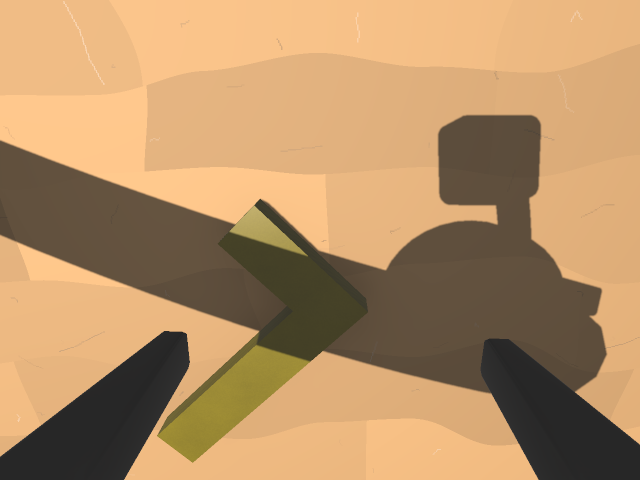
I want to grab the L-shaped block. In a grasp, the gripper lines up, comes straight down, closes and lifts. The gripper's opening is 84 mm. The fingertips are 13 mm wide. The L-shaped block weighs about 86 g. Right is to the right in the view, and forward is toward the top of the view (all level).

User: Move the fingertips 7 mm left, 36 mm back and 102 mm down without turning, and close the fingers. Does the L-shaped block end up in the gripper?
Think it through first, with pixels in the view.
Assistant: Open fingertips: (246, 302) and (399, 305)
Their height above the table: 10 mm
Way in: clear.
The fingers overlap it by 7 mm from their tips.
Width at the pads: 46 mm
Once gripped, the pads press on it about 20° from head-on.
Weight: about 86 g
Center of mass: (262, 341), 43 mm horizontally from the middle of where it's gripped
The pads can hold that.
Answer: Yes
